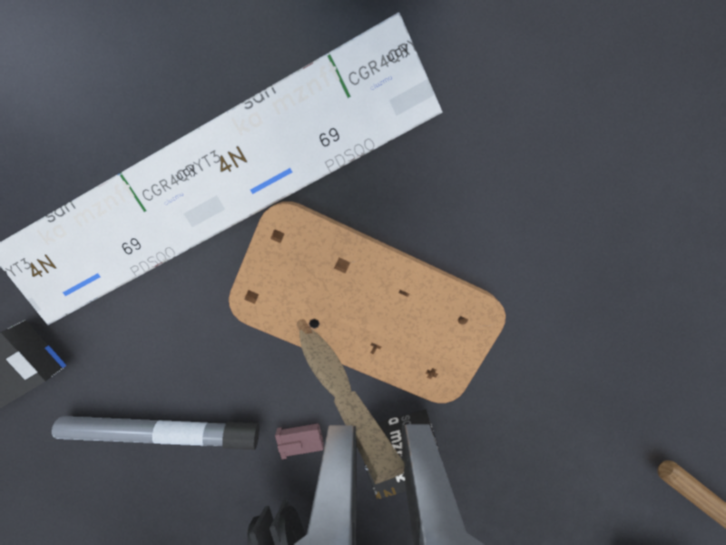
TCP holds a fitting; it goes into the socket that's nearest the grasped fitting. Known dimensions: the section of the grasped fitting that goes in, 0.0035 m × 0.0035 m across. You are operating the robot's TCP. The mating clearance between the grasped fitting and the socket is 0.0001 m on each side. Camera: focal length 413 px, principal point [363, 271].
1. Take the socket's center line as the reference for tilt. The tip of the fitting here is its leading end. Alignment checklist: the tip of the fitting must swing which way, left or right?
right
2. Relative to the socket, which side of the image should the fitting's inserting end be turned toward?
Right
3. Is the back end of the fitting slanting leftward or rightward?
It slants rightward.
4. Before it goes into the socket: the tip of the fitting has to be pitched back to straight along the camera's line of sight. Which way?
Away from the lens
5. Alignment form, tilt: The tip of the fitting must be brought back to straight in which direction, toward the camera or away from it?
The tip must be brought back 9° away from the camera.
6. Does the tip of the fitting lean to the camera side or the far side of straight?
It leans to the camera side, by 9°.
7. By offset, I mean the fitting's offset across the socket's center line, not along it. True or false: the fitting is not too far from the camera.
True
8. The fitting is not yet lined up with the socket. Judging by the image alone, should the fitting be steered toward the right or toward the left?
Toward the right
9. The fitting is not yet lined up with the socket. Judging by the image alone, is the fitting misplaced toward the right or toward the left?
Toward the left
